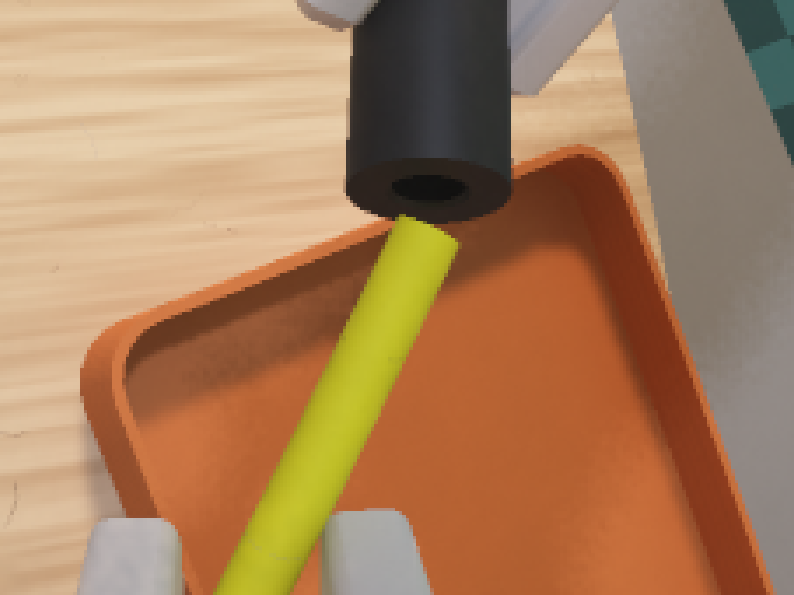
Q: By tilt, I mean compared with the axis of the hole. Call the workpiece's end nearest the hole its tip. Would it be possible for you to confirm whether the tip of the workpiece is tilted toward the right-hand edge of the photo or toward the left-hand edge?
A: It is tilted toward the right-hand edge.
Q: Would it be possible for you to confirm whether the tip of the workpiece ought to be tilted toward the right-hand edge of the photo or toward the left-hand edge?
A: It ought to be tilted toward the left-hand edge.
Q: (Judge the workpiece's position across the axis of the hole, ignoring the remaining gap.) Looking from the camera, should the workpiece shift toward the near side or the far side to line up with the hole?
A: Far side
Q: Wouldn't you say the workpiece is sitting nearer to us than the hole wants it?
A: Yes
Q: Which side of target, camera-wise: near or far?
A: Near.
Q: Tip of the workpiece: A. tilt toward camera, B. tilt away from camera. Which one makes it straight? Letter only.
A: B
